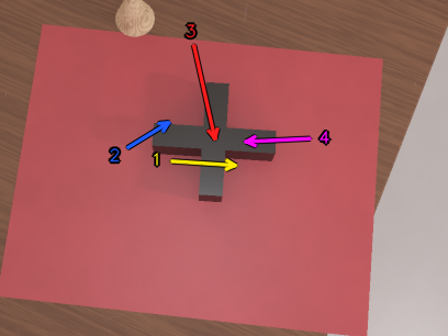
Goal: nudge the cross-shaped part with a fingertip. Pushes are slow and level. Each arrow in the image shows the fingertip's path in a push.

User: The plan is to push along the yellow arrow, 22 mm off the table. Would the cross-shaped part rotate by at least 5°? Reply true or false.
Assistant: true
